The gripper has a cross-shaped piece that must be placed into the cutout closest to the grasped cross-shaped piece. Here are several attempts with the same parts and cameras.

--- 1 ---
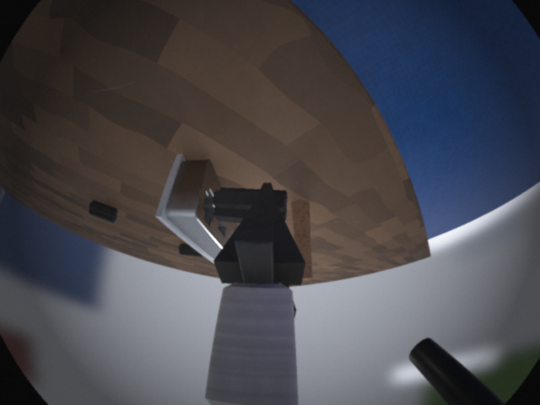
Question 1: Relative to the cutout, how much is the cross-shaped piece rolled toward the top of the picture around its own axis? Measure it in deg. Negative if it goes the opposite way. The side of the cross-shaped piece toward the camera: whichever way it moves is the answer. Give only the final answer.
-2.1
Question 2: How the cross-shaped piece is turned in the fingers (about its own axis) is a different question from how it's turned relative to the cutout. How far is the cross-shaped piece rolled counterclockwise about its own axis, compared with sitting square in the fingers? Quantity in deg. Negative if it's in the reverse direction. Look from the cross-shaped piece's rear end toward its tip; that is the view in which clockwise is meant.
+28.7
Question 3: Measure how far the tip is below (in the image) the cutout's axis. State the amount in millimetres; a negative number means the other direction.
-3.3
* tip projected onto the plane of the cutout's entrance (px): (205, 203)
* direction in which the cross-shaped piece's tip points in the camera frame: [-0.99, -0.05, 0.13]

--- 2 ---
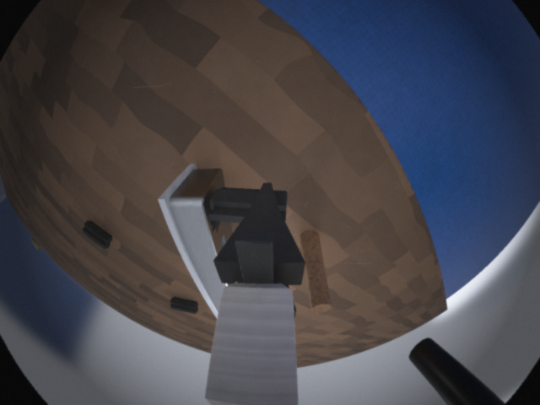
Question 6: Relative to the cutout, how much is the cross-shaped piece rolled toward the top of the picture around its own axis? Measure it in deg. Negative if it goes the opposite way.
-23.5
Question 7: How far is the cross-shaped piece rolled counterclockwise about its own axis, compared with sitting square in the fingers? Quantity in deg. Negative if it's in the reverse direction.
+23.5
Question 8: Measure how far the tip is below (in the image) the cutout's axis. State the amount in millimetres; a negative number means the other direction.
-7.6
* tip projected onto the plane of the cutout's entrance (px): (214, 203)
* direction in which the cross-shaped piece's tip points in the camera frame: [-1.00, -0.06, 0.08]

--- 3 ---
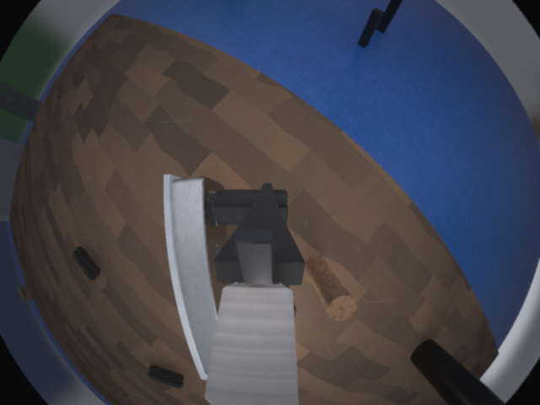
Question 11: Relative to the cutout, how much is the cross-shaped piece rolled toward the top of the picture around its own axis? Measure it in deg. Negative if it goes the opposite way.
-25.7
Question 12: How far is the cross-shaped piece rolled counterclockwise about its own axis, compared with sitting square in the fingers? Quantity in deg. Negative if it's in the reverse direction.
-9.7
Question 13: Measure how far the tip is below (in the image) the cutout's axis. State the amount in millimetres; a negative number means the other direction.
-1.6
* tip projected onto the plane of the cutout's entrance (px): (210, 207)
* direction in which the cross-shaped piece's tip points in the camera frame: [-1.00, 0.00, 0.00]
